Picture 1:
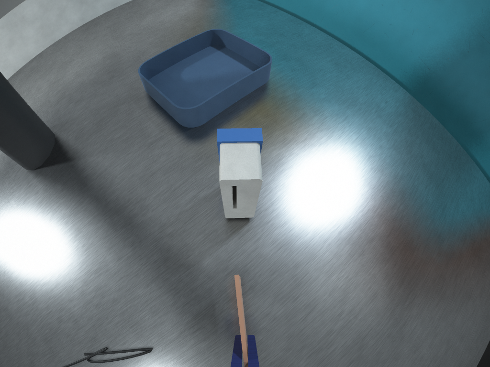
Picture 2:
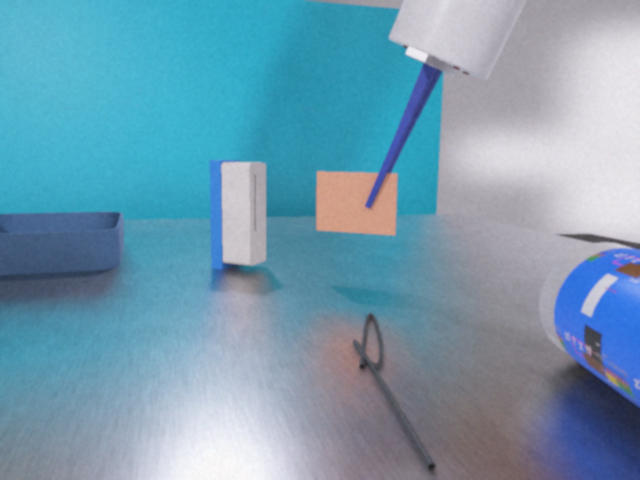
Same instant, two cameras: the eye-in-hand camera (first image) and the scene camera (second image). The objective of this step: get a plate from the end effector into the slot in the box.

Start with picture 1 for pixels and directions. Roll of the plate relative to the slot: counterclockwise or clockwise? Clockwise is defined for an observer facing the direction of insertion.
Counterclockwise
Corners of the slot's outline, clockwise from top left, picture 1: [232, 186], [236, 186], [236, 208], [233, 208]

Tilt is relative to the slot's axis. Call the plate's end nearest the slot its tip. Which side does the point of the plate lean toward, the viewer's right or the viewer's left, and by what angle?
The viewer's left, 4°

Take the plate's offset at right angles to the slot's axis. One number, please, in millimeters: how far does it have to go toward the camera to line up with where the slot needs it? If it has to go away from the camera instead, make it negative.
-4.9 mm

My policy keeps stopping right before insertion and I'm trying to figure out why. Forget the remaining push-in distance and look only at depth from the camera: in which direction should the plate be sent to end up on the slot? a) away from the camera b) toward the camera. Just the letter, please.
a
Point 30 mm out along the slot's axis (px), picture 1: [235, 235]
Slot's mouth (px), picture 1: [234, 198]
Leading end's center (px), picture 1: [237, 275]
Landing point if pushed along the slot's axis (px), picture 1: [235, 196]
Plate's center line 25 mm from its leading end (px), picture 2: [344, 202]
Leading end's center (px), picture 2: [317, 201]
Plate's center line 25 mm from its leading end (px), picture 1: [241, 309]
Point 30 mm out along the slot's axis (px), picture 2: [284, 204]
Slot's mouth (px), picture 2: [255, 203]
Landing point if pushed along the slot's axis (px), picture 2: [255, 197]
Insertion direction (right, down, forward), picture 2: [-0.91, -0.08, 0.41]
